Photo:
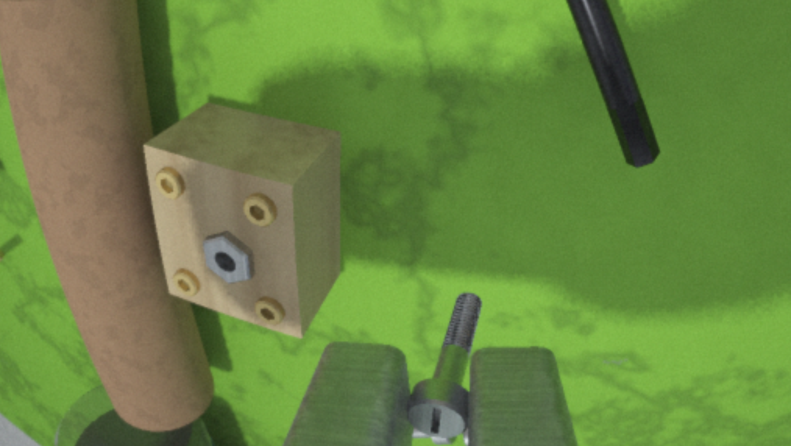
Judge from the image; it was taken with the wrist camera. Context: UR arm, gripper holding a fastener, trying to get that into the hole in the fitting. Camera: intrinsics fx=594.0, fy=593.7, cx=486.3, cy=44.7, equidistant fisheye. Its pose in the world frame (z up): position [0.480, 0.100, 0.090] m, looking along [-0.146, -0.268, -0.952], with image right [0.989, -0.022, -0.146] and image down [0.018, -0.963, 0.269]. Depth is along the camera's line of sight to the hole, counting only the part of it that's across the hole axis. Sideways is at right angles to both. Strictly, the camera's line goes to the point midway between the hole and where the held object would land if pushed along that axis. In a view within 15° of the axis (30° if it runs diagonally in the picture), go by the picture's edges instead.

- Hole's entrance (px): [225, 261]
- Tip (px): [469, 301]
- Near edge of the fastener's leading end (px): [475, 293]
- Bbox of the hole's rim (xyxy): [214, 251, 235, 272]
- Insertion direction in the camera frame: [0.15, -0.27, 0.95]
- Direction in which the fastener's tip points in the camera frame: [0.15, -0.27, 0.95]

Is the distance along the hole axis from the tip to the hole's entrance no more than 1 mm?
Yes
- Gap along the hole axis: 0.1 mm
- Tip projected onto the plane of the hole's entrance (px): [469, 300]
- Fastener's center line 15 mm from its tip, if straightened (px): [449, 373]

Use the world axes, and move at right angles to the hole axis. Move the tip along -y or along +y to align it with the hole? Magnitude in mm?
+y, 0.9 mm

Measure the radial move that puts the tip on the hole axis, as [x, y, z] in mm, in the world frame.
[-41.3, 0.9, 0.0]

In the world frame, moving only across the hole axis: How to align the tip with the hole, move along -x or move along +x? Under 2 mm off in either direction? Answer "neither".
-x

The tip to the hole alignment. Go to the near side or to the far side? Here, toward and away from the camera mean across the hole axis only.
Far side

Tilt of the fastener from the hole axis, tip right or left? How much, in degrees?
0°

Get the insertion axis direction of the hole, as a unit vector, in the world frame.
[0.00, 0.00, -1.00]

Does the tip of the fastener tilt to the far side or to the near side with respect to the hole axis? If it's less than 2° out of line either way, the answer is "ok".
ok

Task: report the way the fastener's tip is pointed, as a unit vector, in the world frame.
[0.00, 0.00, -1.00]
